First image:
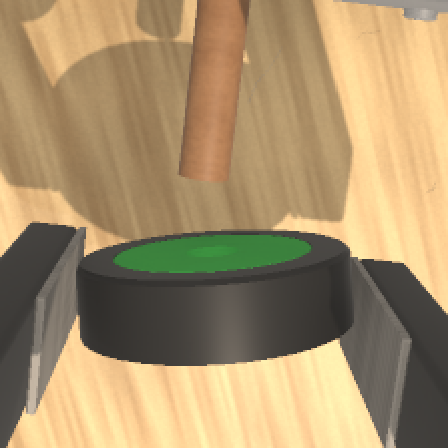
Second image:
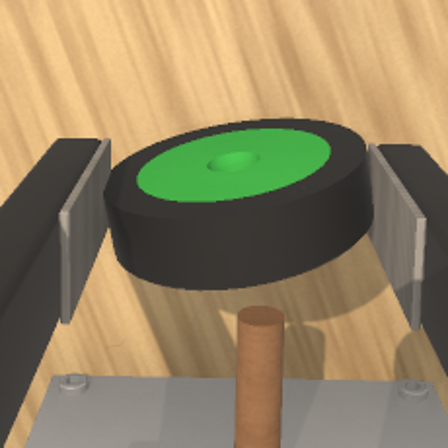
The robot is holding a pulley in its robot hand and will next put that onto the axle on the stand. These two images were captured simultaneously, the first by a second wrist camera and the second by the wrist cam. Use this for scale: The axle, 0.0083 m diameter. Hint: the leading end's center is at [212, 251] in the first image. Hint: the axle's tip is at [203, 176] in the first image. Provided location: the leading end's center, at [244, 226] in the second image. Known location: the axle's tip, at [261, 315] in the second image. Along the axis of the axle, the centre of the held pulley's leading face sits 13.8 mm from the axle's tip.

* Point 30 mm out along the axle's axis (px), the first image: [182, 353]
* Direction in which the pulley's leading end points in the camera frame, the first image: [-0.06, -1.00, -0.07]
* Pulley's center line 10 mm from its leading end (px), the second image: [235, 174]
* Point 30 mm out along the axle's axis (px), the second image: [265, 147]
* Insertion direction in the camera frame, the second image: [-0.02, 0.99, 0.15]
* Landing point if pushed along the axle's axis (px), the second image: [242, 300]
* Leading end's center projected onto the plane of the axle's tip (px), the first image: [221, 172]
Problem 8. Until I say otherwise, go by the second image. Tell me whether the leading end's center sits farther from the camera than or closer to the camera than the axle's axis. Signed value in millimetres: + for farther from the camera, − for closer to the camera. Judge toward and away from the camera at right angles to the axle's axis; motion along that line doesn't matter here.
6.1
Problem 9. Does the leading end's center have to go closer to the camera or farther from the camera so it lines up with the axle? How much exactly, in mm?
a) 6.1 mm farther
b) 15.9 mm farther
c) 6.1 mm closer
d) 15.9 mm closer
c
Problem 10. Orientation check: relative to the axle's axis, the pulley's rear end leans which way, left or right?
Left
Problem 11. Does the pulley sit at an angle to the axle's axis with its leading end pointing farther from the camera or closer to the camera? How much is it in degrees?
Farther, 5°
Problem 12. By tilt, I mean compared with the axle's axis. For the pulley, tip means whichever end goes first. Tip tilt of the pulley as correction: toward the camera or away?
As correction, the tip should be tilted 5° toward the camera.
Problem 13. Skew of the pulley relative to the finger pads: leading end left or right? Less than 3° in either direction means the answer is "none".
Right
